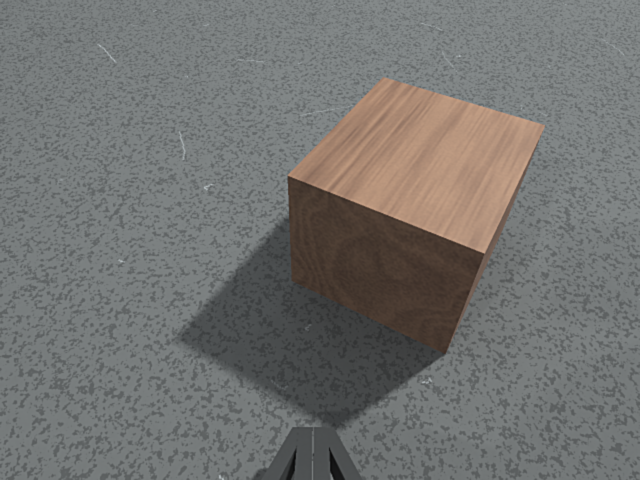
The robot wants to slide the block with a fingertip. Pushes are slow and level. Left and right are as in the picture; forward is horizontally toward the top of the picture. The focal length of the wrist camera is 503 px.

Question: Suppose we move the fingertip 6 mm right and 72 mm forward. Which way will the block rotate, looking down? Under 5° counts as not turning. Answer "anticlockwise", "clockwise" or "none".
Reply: clockwise

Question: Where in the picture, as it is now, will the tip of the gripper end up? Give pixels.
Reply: (334, 221)

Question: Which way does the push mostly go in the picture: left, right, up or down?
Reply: up

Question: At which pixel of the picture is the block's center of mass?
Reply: (412, 206)

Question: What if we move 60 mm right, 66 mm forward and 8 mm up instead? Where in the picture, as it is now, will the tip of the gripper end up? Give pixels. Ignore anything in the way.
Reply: (504, 219)

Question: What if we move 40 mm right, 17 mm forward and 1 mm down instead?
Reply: (465, 373)

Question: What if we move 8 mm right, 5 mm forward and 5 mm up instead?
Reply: (346, 406)

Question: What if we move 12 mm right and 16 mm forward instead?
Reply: (358, 376)
